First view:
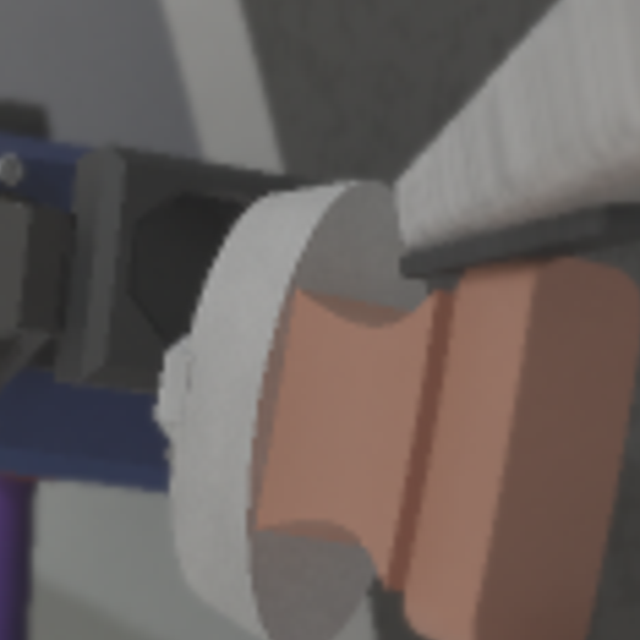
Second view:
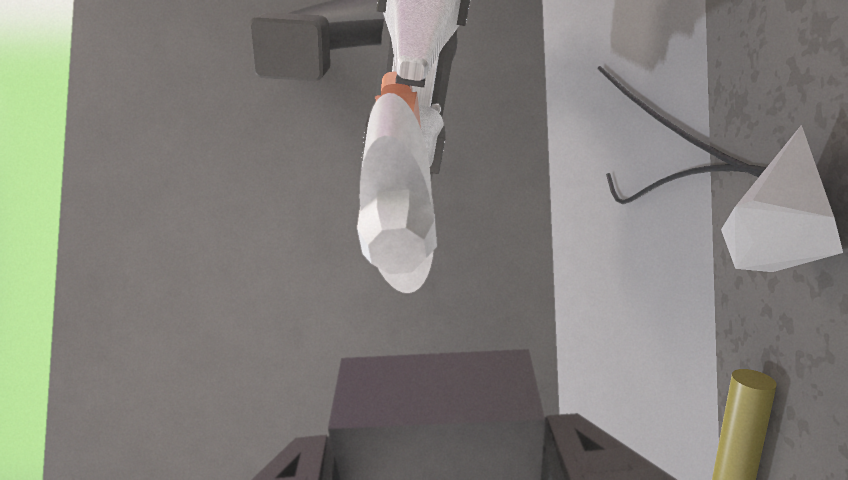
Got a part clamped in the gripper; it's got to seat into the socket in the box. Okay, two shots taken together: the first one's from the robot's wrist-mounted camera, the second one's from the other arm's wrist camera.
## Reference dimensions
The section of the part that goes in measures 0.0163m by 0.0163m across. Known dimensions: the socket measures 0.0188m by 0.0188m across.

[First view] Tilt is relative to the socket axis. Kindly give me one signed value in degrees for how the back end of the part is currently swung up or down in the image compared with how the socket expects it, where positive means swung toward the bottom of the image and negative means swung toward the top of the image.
+4°
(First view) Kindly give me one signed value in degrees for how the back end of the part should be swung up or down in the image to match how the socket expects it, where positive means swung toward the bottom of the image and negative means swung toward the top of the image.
-4°
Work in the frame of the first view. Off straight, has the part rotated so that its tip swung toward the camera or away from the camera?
Away from the camera
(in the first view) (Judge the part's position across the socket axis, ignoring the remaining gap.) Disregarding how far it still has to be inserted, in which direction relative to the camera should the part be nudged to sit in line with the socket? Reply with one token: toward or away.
away
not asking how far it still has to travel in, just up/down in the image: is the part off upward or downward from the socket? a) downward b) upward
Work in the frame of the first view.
a
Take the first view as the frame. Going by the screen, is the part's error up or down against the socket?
The error is down on the screen.
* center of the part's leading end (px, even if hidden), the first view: [218, 393]
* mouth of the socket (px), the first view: [208, 269]
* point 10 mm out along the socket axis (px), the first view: [236, 263]
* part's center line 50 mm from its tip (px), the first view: [414, 436]
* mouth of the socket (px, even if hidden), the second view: [436, 409]
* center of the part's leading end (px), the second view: [397, 251]
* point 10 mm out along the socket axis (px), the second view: [436, 368]
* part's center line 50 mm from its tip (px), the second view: [400, 145]
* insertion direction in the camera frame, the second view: [-0.01, 0.53, -0.85]
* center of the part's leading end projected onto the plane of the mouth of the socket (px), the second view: [389, 342]
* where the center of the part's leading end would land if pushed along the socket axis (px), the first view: [143, 394]
